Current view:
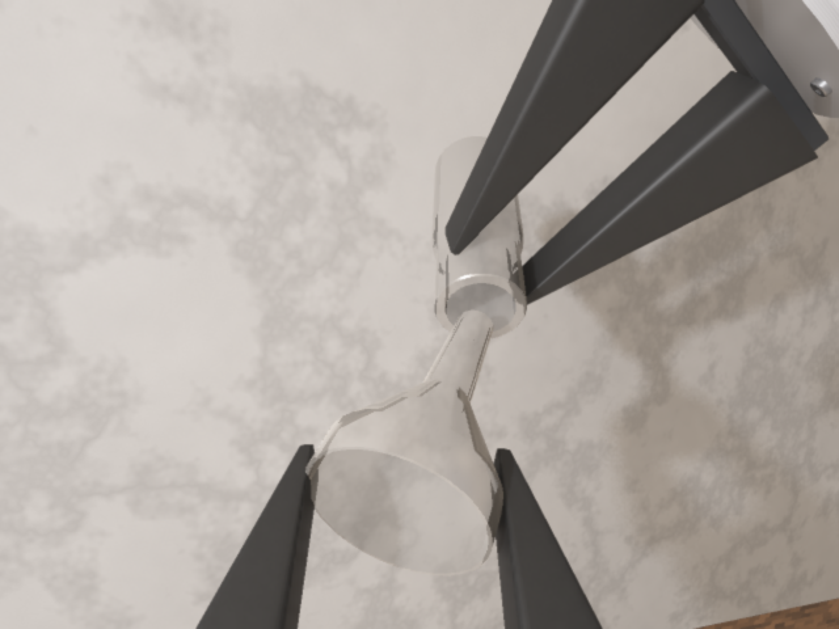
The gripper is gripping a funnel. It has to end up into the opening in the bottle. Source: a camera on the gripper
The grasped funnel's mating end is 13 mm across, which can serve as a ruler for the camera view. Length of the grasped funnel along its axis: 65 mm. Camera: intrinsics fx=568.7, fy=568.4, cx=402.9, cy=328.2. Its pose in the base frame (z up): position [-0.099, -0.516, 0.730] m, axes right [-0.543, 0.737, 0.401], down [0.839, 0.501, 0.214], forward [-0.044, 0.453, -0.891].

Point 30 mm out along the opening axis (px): [484, 391]
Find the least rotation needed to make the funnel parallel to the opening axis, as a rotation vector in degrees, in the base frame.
[-12, -7, 11]
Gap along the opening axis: 5.5 mm
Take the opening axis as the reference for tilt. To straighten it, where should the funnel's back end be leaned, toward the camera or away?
It should be leaned away from the camera.
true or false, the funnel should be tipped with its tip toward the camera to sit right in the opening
true
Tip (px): [475, 325]
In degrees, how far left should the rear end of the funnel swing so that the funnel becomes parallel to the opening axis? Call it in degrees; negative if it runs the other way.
-16
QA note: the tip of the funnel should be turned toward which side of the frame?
Left
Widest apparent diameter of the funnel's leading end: 37 px
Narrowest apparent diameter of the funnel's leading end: 28 px
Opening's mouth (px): [480, 309]
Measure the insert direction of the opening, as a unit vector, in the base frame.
[-0.67, 0.00, -0.75]
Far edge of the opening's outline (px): [481, 333]
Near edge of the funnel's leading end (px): [475, 310]
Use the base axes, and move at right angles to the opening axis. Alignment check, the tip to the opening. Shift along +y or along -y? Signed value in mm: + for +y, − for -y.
+0.5
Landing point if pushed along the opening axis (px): [475, 311]
